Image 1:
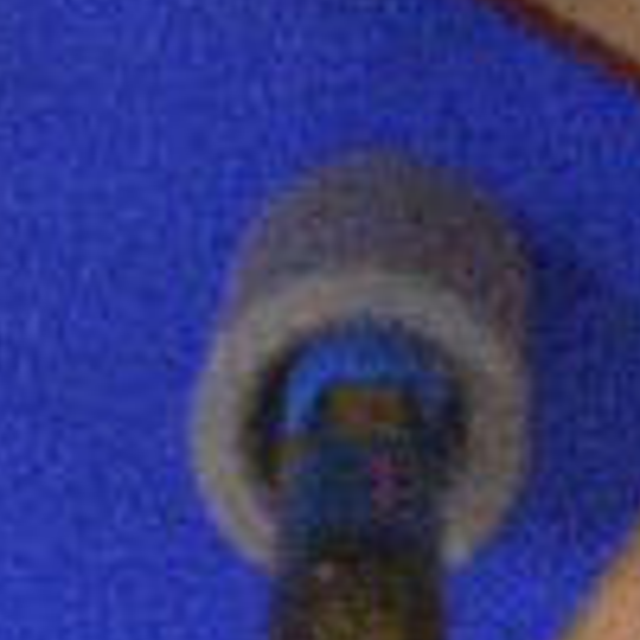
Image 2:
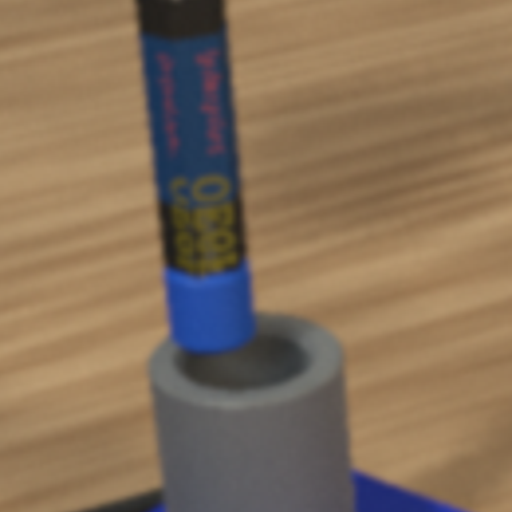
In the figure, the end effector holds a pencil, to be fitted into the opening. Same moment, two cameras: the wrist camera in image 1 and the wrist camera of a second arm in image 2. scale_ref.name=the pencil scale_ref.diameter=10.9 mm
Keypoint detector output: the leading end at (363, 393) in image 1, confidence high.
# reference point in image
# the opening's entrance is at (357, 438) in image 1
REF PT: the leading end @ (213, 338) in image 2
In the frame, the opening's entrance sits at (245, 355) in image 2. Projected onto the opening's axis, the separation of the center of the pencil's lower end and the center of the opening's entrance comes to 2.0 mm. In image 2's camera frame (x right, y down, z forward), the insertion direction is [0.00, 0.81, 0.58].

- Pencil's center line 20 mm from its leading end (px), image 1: (360, 490)
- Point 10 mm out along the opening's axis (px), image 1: (351, 486)
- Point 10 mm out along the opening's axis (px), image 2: (238, 284)
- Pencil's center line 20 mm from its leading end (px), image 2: (199, 190)
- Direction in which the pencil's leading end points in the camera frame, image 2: [0.00, 0.83, 0.55]
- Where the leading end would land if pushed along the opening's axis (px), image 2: (215, 352)
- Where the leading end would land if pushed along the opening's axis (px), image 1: (364, 385)
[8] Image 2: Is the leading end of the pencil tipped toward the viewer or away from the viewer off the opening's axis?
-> Toward
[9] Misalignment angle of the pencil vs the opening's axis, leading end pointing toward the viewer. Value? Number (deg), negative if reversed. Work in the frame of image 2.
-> 2
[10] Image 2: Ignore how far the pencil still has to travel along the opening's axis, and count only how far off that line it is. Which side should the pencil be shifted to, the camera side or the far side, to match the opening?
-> The camera side, 1.5 mm.
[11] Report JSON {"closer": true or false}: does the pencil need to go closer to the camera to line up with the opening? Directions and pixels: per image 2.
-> {"closer": true}
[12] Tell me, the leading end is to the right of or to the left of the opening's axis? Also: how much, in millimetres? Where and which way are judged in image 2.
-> Left, 3.8 mm
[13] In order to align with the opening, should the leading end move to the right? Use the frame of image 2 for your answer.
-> Yes
